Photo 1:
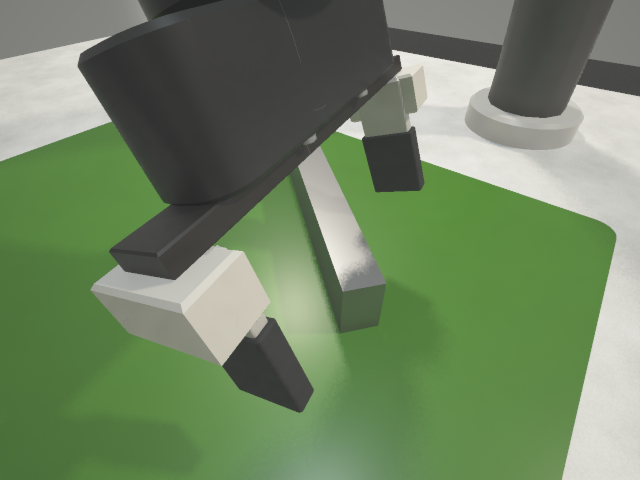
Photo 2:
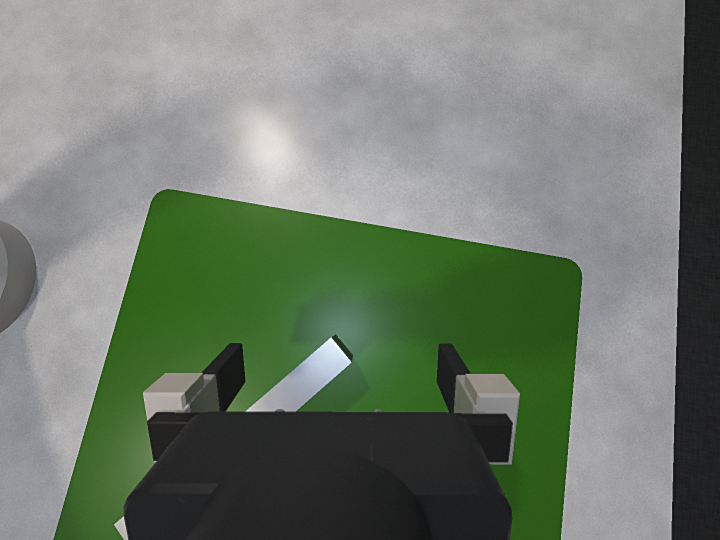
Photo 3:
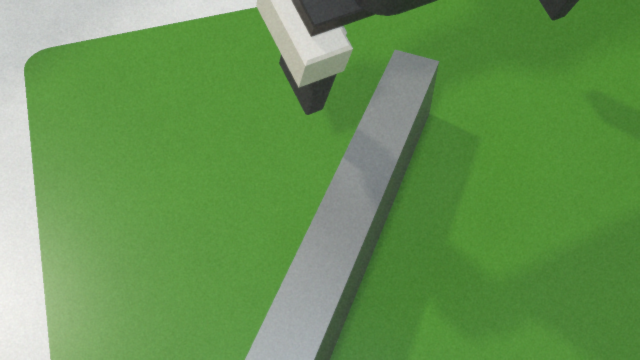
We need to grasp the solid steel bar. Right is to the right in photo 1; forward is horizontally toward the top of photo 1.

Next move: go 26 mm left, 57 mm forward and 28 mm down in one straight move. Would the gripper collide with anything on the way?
Yes
